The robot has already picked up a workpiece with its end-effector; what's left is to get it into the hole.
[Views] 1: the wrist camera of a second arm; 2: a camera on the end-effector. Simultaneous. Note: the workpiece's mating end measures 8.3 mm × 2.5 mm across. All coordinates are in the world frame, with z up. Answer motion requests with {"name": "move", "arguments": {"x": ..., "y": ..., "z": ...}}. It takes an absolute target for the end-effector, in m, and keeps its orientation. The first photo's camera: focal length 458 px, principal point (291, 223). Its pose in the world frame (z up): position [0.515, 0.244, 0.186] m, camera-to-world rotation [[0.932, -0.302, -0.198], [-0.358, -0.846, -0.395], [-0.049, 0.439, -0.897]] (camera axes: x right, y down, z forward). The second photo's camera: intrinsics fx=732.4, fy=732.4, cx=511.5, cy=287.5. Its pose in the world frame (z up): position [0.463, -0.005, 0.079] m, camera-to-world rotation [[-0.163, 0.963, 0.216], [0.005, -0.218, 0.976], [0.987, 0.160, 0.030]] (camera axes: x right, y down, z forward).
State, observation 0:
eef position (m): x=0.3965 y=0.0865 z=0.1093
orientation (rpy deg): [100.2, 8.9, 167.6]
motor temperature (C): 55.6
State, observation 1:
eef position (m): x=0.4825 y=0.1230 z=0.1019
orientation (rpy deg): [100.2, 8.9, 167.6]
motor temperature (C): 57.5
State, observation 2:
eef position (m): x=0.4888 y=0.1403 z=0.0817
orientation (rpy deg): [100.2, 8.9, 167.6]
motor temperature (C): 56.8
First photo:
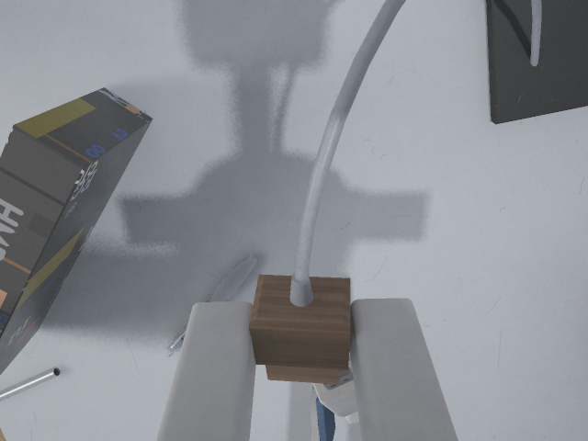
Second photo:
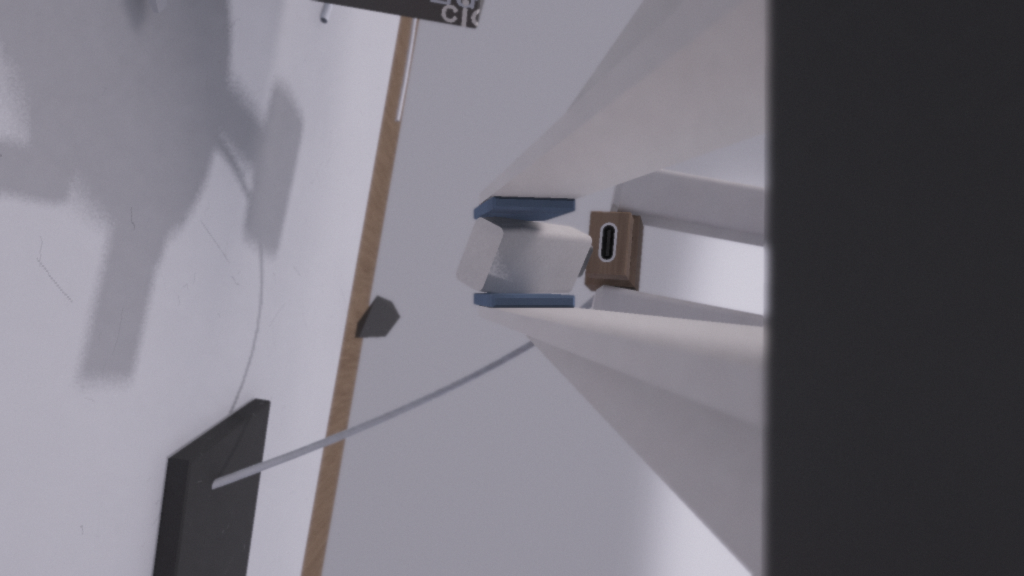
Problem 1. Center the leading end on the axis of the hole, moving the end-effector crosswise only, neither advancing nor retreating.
{"name": "move", "arguments": {"x": 0.4817, "y": 0.1417, "z": 0.0847}}

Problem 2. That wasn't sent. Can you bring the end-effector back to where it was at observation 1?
{"name": "move", "arguments": {"x": 0.4825, "y": 0.1230, "z": 0.1019}}
